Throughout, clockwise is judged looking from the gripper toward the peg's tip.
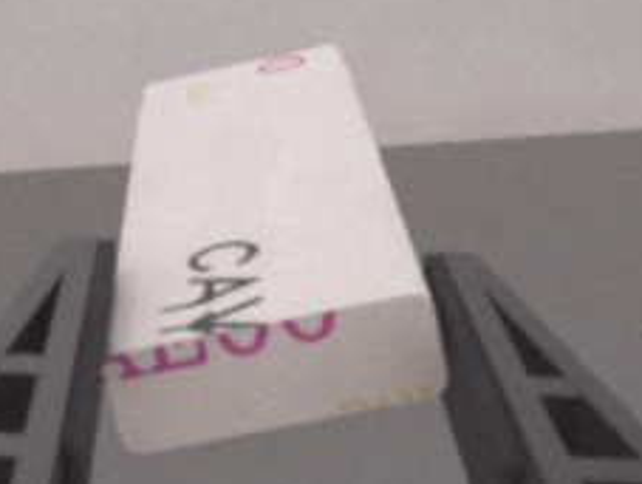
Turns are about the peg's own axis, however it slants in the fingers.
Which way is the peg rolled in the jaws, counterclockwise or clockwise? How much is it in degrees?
counterclockwise, 15.7 degrees
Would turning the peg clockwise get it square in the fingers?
yes
